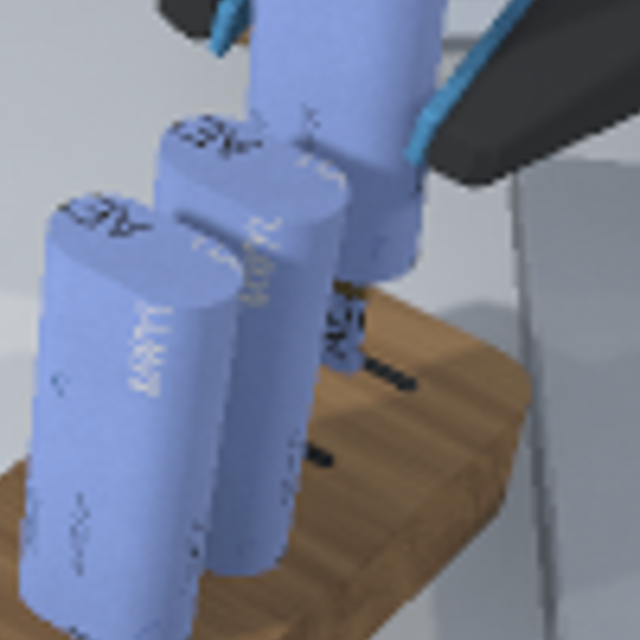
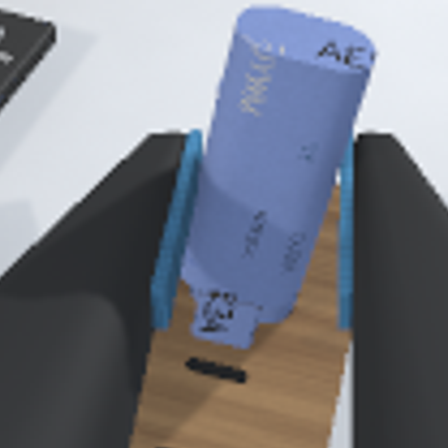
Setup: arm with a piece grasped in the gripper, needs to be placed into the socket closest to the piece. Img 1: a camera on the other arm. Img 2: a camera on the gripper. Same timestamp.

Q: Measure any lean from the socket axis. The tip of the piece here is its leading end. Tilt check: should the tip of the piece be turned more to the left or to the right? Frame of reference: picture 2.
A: right
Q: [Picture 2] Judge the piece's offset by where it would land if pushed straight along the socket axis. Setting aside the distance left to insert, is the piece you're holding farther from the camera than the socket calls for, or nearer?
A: Nearer
